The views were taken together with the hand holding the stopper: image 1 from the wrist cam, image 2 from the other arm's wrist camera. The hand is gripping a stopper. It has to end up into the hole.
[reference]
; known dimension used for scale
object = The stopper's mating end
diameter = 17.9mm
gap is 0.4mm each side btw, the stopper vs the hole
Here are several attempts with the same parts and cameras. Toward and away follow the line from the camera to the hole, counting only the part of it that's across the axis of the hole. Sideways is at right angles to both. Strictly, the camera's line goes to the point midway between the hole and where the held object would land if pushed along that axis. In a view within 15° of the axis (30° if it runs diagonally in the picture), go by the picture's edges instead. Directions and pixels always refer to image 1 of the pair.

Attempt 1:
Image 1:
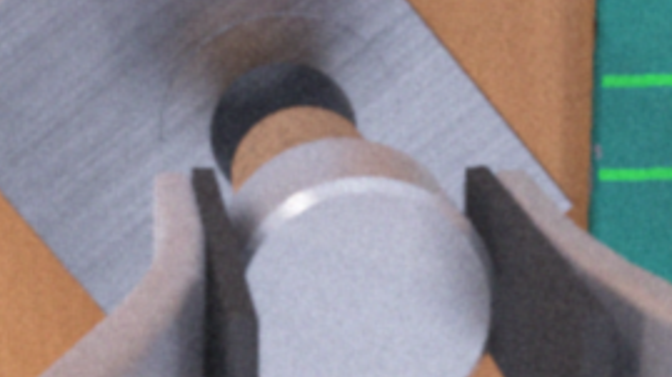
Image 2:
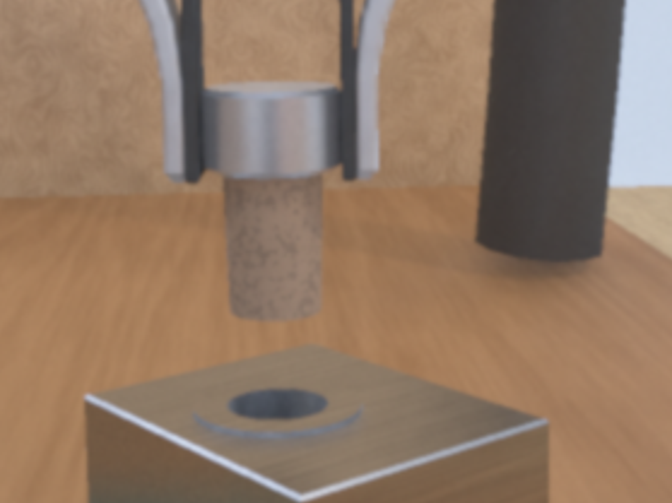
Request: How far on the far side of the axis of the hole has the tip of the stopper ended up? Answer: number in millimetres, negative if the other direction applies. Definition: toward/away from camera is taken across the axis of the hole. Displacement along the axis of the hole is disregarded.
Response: 0.0
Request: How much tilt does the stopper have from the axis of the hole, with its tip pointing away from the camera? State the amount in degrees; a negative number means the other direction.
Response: 0
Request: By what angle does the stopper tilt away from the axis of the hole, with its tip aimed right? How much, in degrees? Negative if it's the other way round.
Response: 0
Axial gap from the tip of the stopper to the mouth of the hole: 17.7 mm

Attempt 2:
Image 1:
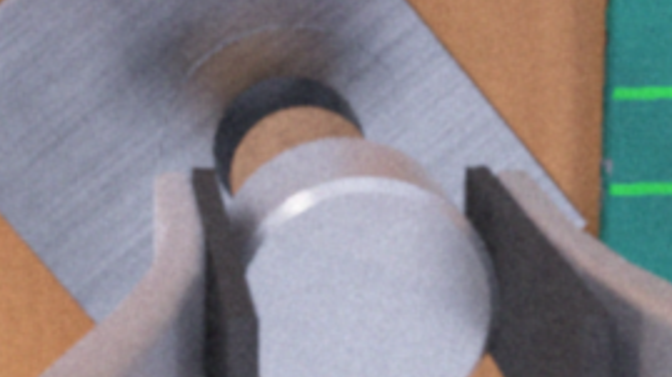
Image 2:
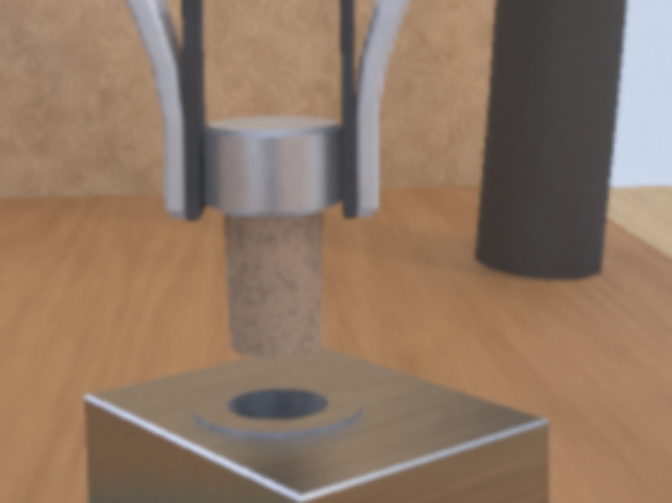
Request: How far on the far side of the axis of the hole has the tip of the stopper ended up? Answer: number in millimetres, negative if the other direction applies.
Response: 0.0
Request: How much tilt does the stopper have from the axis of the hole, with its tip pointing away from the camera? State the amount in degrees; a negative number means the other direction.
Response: 0
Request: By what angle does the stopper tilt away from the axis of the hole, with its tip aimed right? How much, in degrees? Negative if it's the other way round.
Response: 0
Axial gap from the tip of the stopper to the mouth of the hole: 11.1 mm
